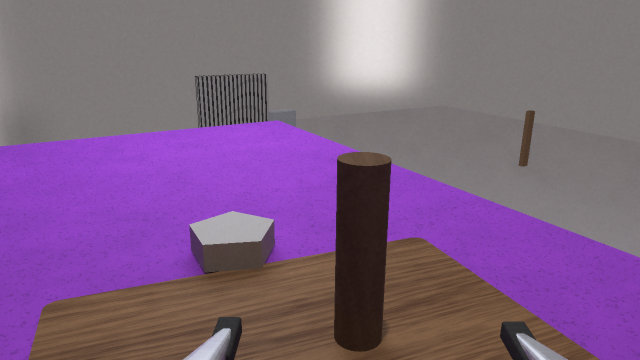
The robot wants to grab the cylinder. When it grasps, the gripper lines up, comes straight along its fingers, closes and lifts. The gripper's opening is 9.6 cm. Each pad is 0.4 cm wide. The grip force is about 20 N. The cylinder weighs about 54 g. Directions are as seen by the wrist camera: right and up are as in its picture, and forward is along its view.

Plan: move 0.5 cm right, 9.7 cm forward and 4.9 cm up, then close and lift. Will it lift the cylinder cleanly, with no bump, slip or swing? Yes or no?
Yes
